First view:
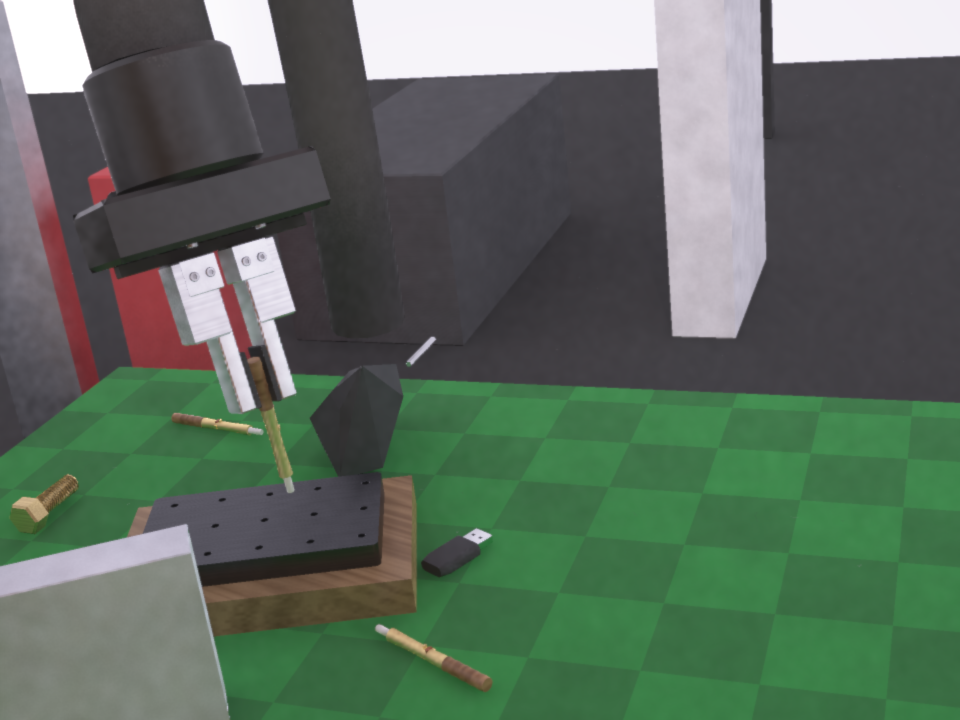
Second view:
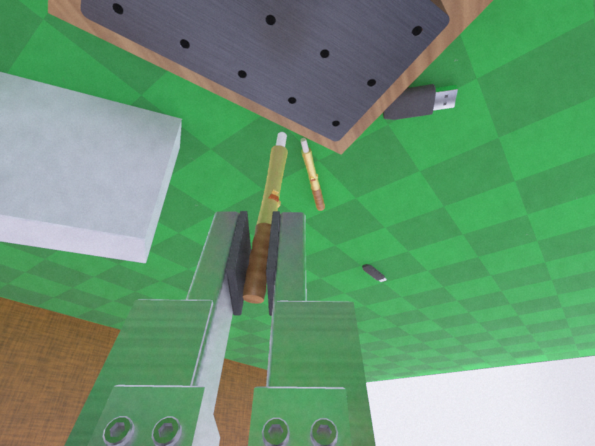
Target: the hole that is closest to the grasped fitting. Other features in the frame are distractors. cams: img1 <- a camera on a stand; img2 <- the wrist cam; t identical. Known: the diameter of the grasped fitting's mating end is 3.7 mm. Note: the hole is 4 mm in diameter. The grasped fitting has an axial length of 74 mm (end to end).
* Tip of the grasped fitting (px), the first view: (290, 491)
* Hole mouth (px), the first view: (310, 541)
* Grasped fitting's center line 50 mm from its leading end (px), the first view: (265, 403)
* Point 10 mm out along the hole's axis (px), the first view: (306, 524)
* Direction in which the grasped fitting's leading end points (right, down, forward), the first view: [0.18, 0.88, 0.44]
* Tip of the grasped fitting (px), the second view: (282, 135)
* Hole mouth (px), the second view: (292, 100)
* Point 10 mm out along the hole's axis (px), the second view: (291, 114)
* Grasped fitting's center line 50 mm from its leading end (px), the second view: (264, 233)
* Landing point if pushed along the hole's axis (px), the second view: (284, 93)
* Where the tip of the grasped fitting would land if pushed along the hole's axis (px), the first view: (300, 540)
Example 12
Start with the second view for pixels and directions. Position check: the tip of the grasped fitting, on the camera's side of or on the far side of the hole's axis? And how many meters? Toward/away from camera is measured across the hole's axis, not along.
Camera's side, 0.004 m
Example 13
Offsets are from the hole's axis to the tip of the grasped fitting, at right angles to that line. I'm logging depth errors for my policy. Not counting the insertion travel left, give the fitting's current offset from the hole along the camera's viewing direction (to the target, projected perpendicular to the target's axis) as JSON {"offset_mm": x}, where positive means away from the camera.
{"offset_mm": -4}
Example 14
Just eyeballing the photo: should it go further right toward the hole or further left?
It should go further right.
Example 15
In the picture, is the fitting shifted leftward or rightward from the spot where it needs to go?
It's shifted leftward.
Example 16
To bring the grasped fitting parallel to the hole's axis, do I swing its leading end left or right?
Left
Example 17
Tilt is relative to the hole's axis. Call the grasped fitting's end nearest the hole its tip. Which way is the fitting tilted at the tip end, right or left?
Right
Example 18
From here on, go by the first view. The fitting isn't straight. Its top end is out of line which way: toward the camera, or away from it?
toward
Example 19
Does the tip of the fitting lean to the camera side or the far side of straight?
It leans to the far side, by 2°.
